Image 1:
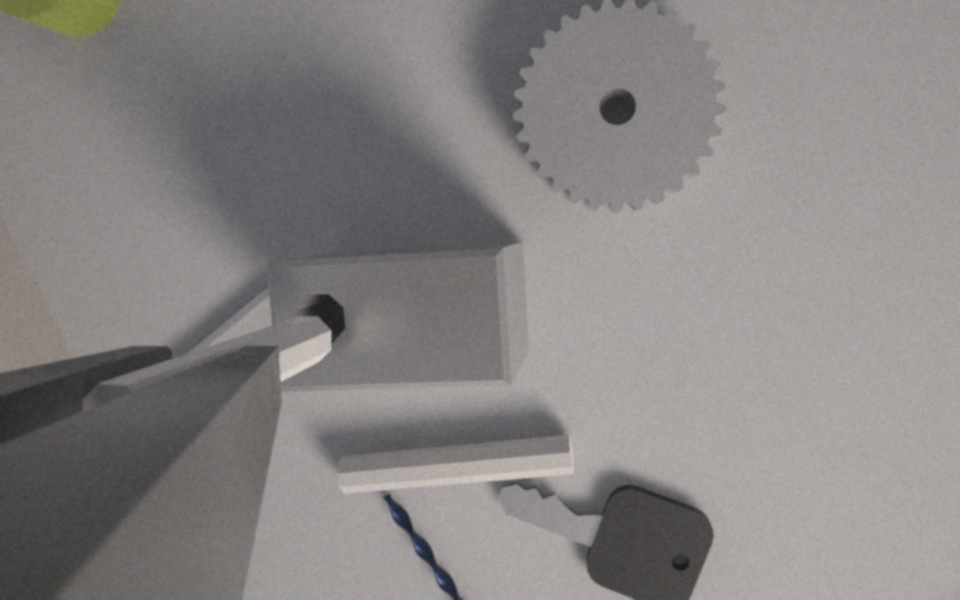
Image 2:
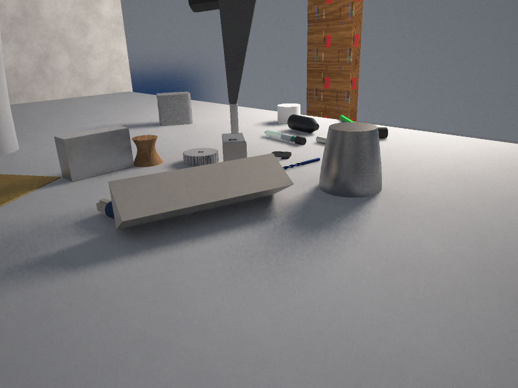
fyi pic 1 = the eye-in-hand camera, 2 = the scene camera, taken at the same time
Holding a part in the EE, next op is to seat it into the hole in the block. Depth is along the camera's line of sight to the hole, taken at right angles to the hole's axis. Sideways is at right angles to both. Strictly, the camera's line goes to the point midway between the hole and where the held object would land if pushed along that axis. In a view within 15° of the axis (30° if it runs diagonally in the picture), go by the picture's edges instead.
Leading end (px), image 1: (309, 339)
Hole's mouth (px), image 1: (320, 319)
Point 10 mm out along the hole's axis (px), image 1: (299, 326)
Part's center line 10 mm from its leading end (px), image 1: (286, 348)
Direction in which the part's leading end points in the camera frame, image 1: [0.15, -0.11, 0.98]
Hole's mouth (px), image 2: (232, 139)
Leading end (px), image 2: (235, 133)
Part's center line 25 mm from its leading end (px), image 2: (233, 109)
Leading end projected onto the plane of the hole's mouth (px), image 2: (235, 139)
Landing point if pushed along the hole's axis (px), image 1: (322, 333)
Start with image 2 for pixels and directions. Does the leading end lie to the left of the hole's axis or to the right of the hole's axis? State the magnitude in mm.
Right, 2.6 mm
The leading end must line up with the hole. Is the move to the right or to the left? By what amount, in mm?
Left, 2.6 mm
